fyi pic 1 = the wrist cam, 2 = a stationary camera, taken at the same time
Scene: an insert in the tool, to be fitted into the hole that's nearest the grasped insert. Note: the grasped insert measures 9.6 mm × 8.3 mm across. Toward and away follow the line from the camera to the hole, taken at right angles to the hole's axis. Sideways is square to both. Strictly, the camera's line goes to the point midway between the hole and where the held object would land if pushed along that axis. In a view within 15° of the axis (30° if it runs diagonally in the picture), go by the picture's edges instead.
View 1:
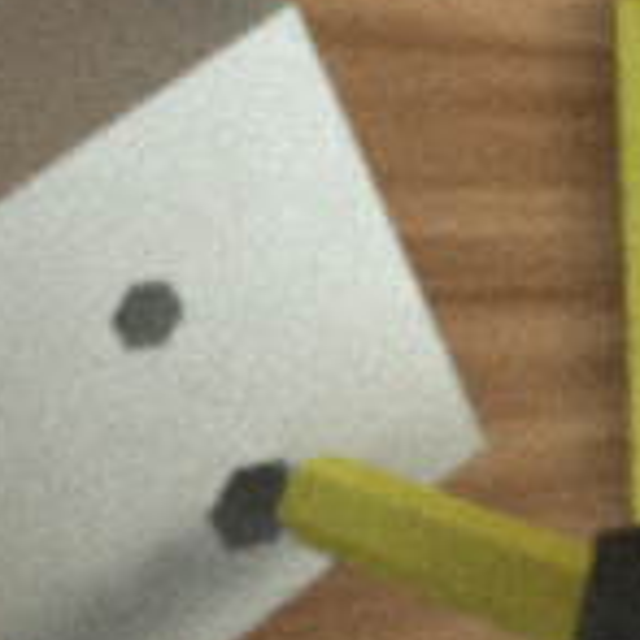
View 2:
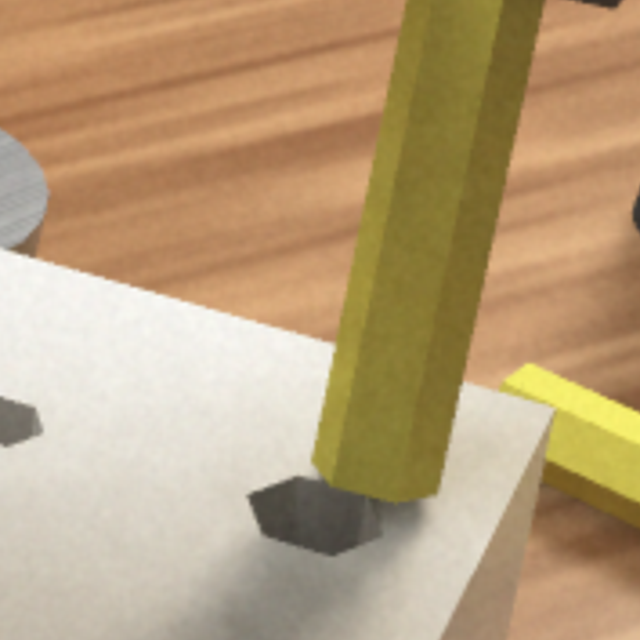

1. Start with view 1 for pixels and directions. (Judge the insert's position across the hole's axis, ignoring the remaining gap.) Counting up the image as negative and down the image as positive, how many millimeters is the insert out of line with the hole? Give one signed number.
-4.3 mm

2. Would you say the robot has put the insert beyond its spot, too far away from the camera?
Yes

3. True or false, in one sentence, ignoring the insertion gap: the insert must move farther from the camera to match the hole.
False, it must not move farther from the camera.

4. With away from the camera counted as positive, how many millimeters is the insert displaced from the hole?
4.1 mm

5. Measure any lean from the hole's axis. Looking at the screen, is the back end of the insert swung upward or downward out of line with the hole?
upward

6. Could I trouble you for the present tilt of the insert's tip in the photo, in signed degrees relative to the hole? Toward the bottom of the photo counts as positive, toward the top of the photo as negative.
+14°

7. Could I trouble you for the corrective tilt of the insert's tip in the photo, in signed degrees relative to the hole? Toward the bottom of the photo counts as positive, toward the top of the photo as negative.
-14°

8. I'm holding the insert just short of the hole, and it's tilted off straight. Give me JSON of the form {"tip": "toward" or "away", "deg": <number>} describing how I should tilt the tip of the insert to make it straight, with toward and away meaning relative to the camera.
{"tip": "away", "deg": 2}

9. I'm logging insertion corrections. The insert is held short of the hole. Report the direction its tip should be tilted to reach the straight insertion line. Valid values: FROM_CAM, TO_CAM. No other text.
FROM_CAM

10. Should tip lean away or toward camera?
away
